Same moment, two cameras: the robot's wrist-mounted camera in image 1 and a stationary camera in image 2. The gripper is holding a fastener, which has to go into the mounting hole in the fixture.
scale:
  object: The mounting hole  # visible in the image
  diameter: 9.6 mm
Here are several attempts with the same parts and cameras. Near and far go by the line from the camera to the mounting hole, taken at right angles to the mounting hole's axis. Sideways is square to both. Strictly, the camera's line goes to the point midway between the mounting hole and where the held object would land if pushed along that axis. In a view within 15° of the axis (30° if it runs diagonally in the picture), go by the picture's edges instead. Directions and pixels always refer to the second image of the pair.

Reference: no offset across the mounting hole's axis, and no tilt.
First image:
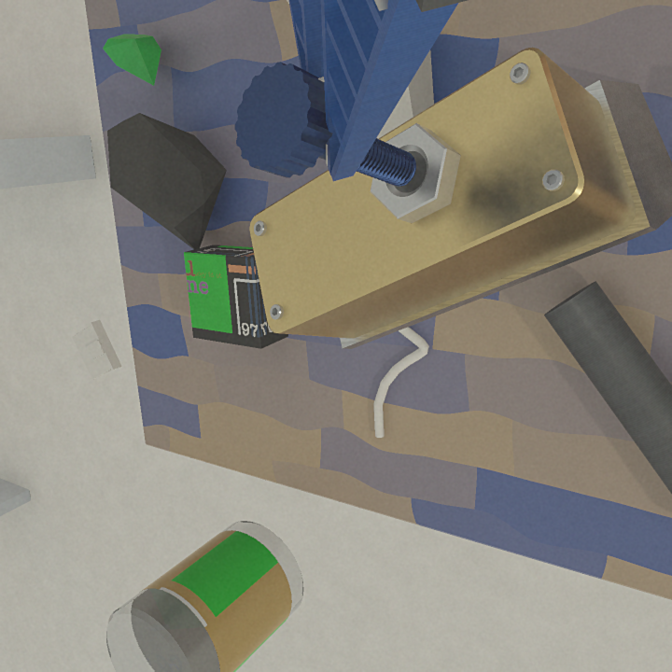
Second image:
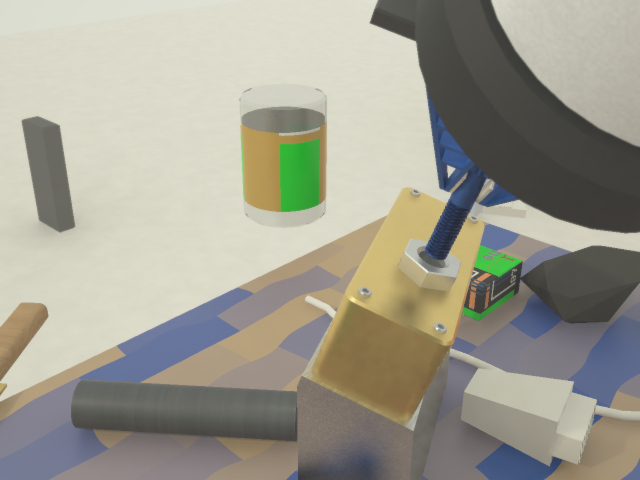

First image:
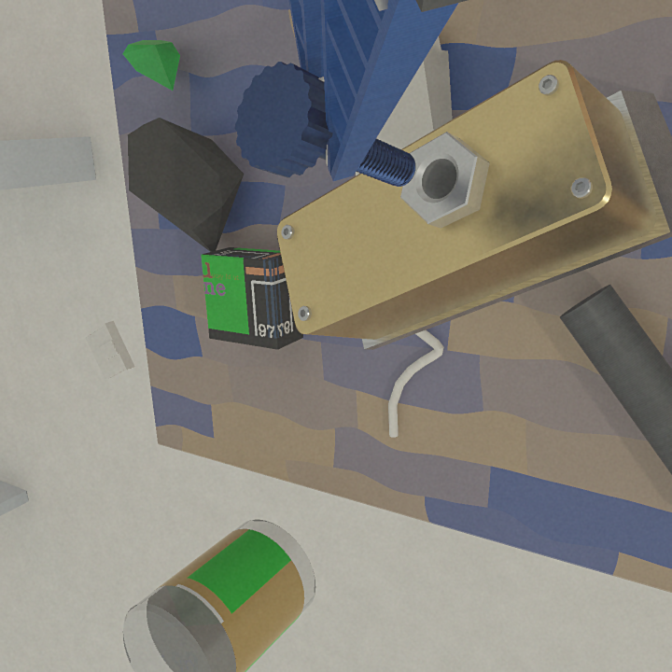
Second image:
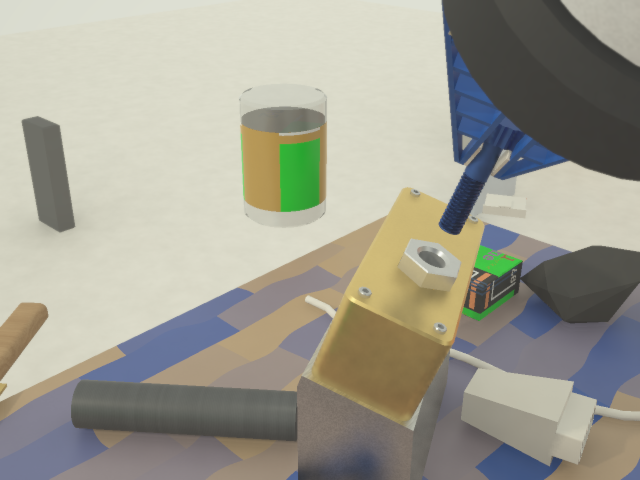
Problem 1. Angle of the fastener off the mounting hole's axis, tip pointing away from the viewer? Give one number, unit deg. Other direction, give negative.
0
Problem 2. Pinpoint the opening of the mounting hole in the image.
(433, 256)
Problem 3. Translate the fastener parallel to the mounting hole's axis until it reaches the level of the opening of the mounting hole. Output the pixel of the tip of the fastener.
(436, 254)

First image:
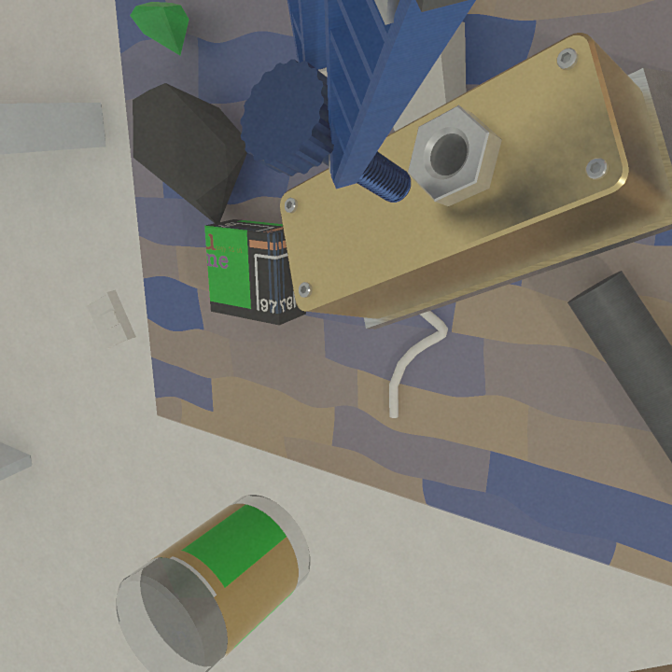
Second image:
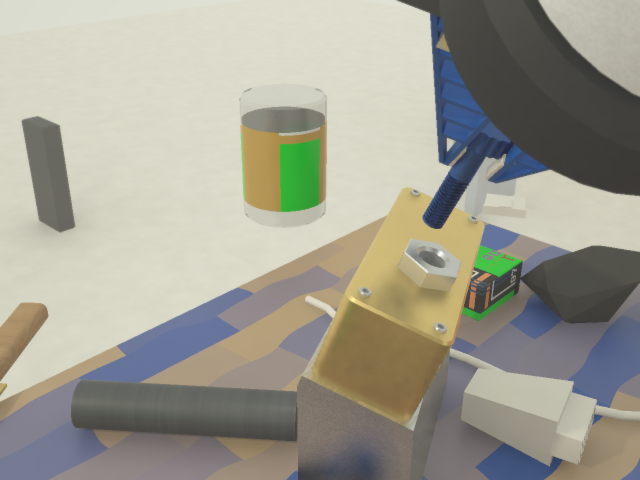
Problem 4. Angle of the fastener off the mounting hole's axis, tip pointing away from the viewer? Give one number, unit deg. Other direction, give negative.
6
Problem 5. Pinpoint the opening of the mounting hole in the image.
(433, 256)
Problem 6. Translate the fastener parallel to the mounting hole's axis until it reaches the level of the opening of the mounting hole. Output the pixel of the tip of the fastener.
(424, 237)

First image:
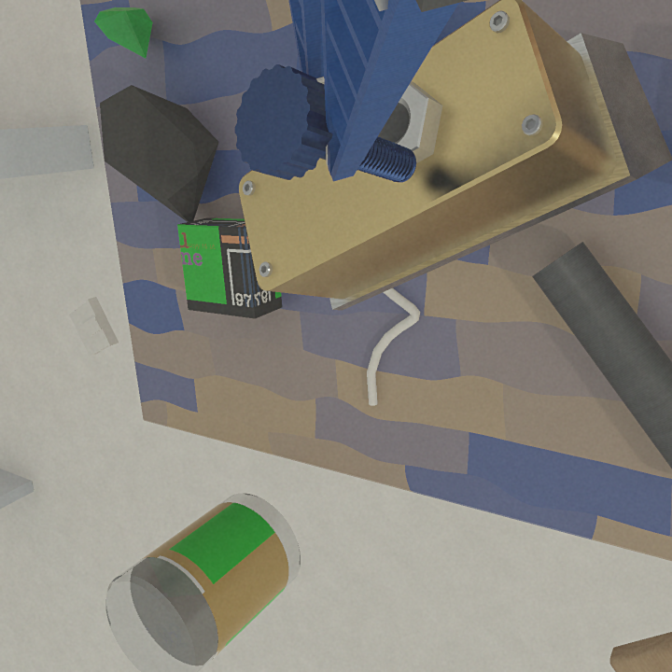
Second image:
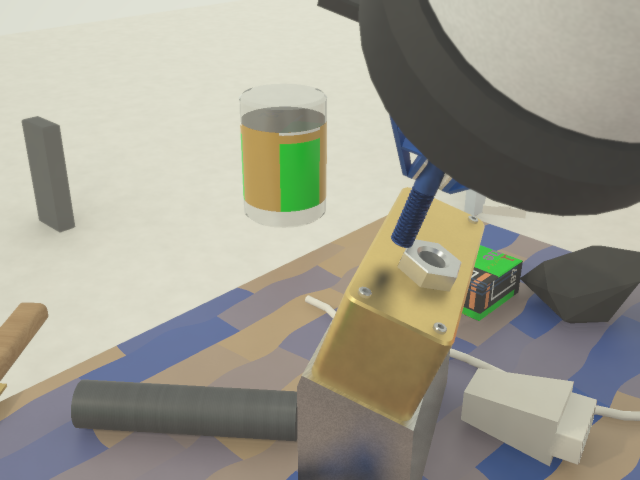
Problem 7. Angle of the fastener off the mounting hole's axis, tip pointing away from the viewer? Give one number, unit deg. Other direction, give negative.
0
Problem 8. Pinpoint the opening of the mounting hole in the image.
(433, 256)
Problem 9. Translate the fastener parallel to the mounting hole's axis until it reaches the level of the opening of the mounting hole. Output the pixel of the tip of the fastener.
(400, 242)

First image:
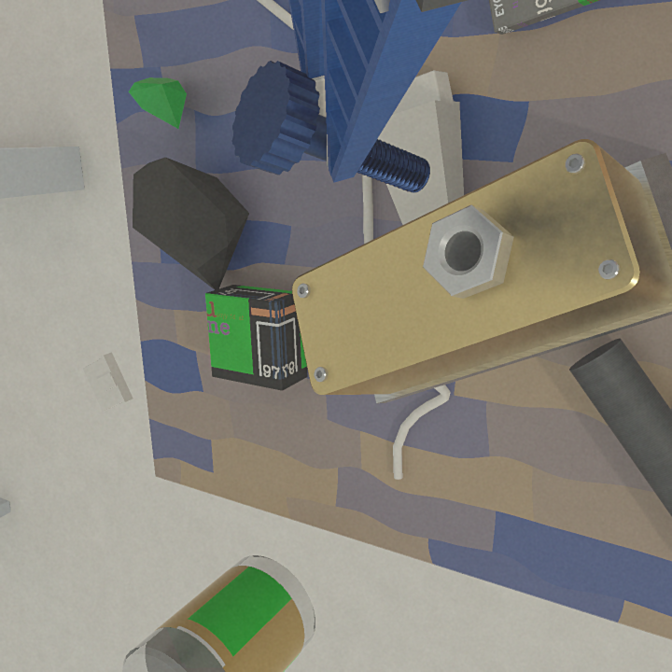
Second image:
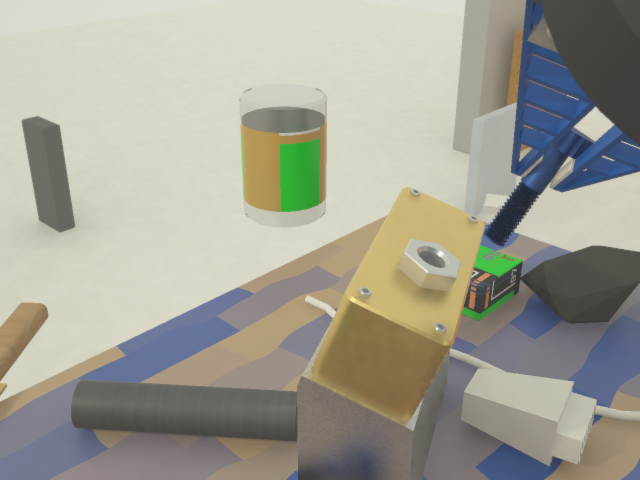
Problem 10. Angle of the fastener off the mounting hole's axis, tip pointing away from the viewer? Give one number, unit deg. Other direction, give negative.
-12
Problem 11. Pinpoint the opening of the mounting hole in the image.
(433, 256)
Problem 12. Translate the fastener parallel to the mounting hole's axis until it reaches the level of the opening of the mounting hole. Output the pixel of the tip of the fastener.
(472, 278)

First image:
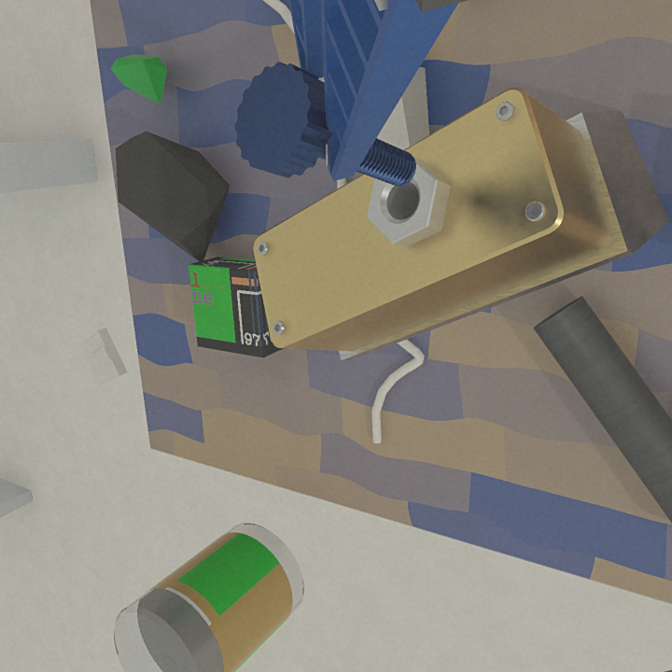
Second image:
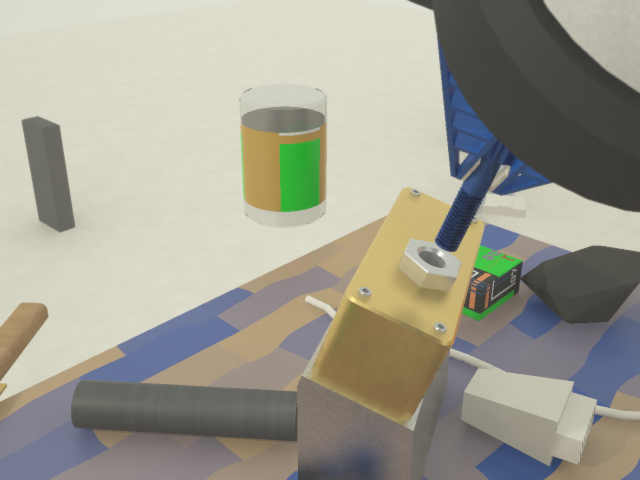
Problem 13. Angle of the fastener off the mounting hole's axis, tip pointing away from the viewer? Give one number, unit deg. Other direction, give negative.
0
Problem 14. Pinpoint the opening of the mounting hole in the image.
(433, 256)
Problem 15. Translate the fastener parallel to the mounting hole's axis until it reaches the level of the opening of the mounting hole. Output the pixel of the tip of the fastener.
(432, 270)
